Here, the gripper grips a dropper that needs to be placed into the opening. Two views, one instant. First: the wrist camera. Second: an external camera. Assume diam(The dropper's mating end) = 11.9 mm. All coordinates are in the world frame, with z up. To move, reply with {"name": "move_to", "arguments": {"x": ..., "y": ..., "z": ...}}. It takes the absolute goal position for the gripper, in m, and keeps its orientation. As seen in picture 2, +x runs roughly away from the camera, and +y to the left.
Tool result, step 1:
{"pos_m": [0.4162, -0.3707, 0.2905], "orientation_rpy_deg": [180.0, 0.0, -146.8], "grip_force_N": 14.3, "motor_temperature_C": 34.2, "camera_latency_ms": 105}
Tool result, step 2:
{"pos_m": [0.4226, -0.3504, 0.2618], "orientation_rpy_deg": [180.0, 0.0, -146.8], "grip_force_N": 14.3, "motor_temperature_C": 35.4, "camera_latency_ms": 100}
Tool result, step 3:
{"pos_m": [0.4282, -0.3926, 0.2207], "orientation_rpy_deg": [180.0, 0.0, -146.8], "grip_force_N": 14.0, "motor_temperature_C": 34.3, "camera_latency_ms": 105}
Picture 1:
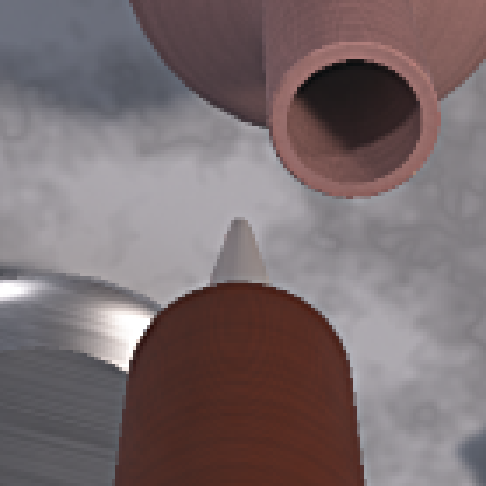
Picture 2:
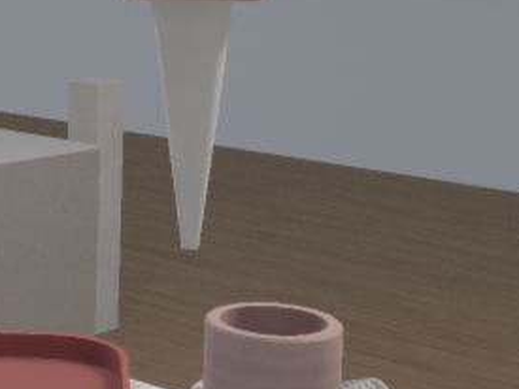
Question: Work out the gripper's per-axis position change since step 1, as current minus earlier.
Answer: [0.0120, -0.0219, -0.0698]
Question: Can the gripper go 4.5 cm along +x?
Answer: {"name": "move_to", "arguments": {"x": 0.4732, "y": -0.3926, "z": 0.2207}}
